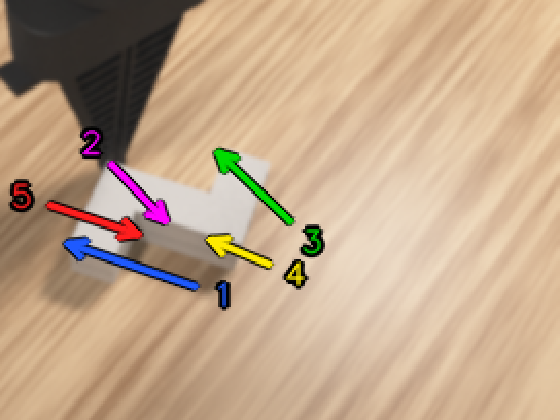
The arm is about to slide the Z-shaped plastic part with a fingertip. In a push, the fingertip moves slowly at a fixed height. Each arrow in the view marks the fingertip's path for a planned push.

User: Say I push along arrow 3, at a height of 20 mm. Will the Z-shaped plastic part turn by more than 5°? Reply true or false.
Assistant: true
